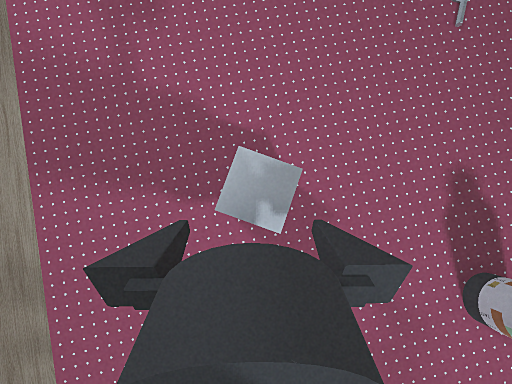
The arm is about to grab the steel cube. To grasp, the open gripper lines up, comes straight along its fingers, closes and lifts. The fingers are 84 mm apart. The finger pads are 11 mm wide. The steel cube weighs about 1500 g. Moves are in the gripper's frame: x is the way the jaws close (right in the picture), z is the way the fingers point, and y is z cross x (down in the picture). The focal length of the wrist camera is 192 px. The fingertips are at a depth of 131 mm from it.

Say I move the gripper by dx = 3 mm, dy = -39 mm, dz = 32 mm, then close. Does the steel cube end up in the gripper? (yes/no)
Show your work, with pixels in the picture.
Open fingertips: [197, 154] and [313, 155]
Their height above the table: 81 mm
Way in: clear.
Between the pads: nothing. They close 24 mm short of it.
Answer: no
